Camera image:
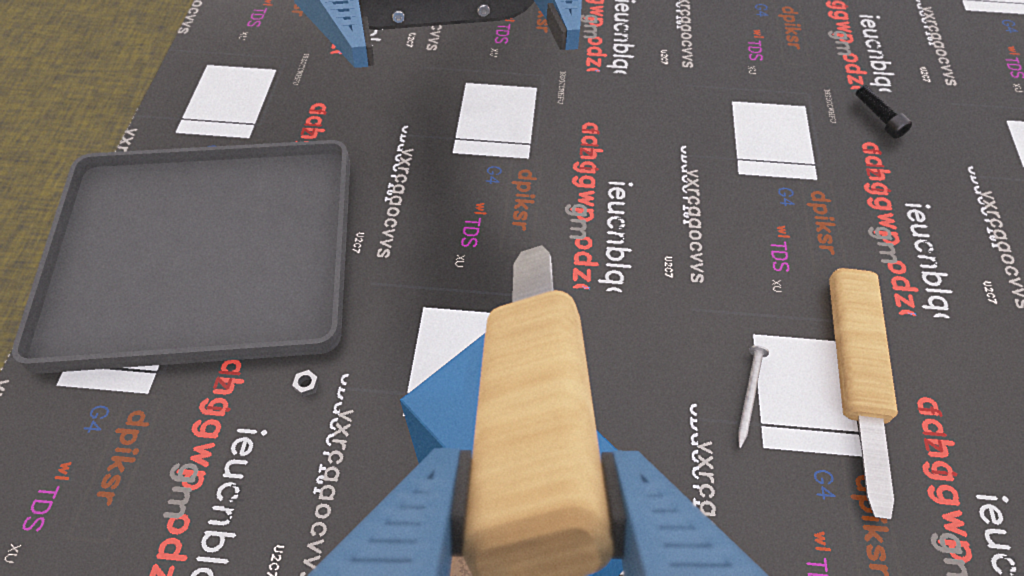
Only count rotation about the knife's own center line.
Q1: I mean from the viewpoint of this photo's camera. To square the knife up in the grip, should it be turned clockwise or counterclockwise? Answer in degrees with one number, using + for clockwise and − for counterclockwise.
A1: 19.7
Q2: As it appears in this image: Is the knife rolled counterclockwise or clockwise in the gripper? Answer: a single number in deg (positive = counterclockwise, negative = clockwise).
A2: 19.7
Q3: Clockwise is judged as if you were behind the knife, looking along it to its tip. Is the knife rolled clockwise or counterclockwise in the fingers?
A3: Counterclockwise
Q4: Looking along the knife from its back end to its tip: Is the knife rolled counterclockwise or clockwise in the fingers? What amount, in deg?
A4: Counterclockwise, 19.7°
